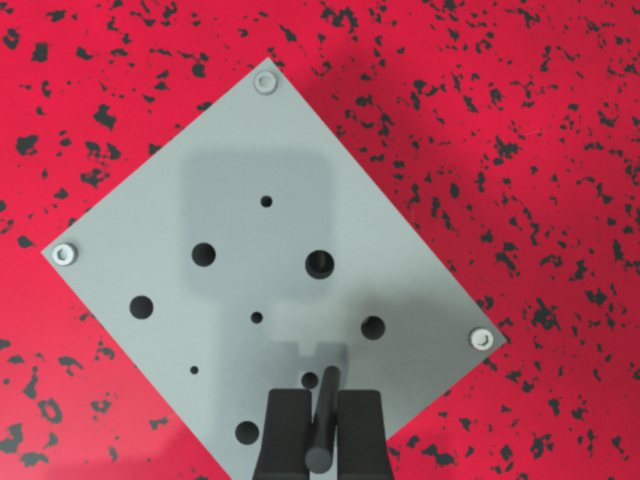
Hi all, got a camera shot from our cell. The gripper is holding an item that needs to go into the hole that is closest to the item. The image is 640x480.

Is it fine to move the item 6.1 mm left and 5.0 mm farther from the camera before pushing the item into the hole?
Not yet. Tilt the item's rear end 3° right, pivoting on its tip. Then make that move, and guide it straight in.
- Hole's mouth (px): (309, 380)
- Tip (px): (332, 374)
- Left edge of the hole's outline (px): (301, 379)
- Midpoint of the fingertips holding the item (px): (324, 404)
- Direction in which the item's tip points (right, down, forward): [0.06, 0.00, 1.00]
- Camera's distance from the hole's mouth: 13.8 cm
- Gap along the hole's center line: 8.2 mm
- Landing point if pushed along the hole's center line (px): (332, 365)
